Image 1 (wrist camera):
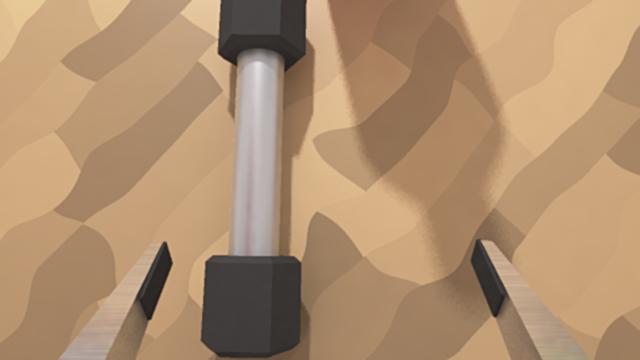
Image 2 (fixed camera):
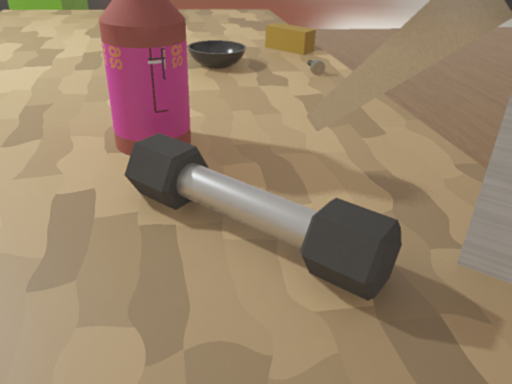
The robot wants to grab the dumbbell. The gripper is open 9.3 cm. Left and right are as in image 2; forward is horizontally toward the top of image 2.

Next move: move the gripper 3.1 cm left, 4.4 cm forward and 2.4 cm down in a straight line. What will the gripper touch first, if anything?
Nothing
